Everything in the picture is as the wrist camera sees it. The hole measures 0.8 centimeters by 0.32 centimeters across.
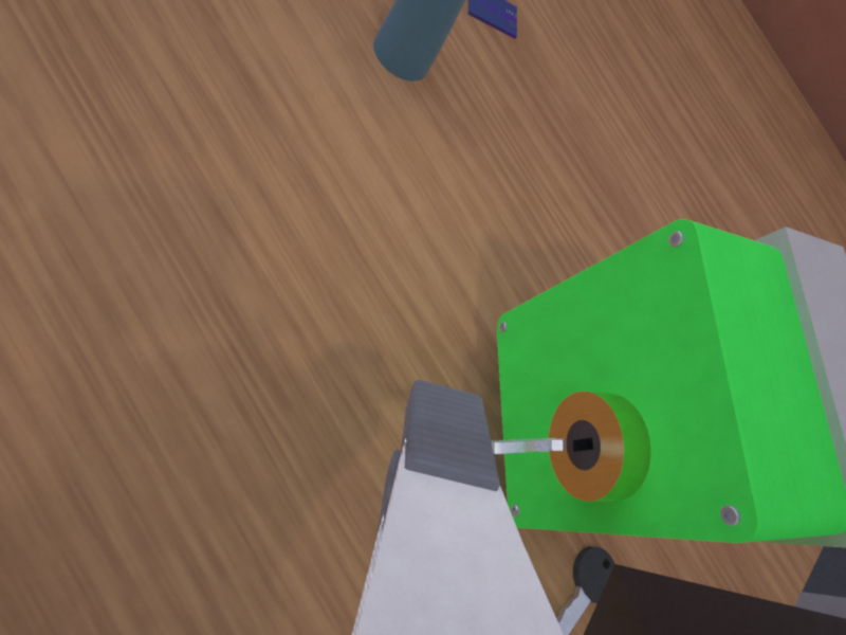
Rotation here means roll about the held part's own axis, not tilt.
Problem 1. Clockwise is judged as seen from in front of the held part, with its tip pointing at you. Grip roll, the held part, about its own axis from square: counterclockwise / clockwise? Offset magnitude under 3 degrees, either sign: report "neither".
clockwise
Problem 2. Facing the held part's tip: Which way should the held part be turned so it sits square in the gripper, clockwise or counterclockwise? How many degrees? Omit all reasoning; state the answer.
counterclockwise, 29 degrees
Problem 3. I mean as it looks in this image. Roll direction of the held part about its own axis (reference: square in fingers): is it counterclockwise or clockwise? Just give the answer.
counterclockwise
